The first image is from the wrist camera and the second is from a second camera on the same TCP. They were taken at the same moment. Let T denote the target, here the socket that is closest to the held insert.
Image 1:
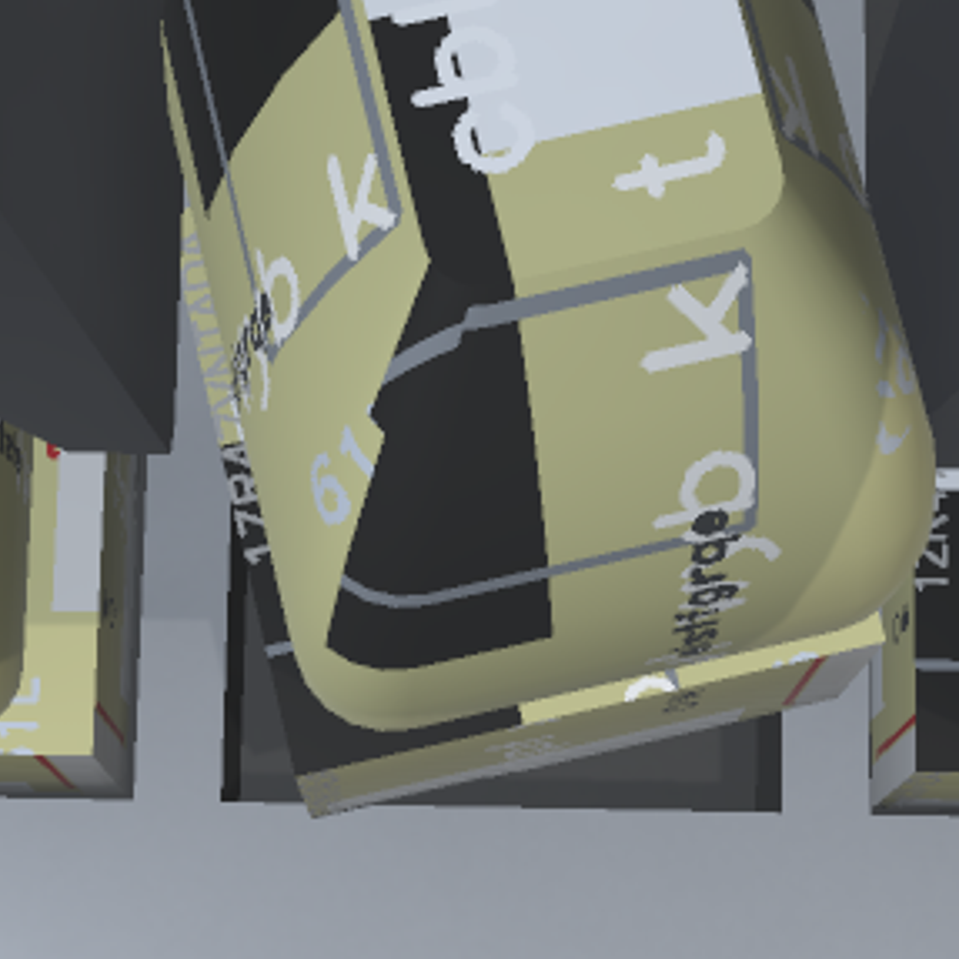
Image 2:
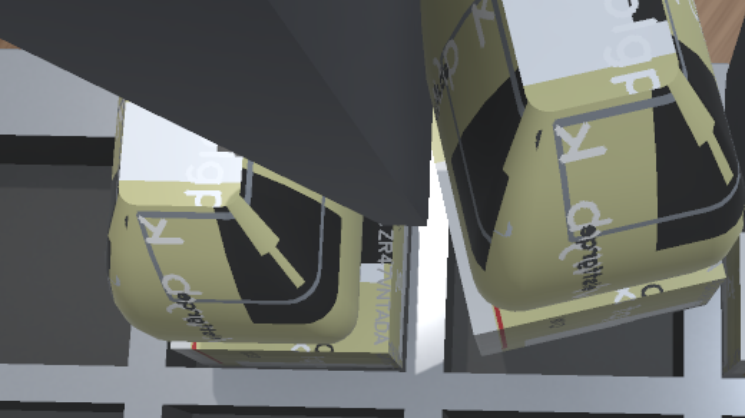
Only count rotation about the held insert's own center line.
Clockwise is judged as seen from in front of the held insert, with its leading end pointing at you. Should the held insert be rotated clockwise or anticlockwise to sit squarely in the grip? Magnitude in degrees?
14° anticlockwise
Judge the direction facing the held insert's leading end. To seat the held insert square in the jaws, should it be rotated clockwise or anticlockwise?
Anticlockwise
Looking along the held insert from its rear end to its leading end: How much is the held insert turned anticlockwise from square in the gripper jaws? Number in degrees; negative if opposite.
14
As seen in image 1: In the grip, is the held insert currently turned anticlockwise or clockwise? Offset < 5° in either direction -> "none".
Anticlockwise
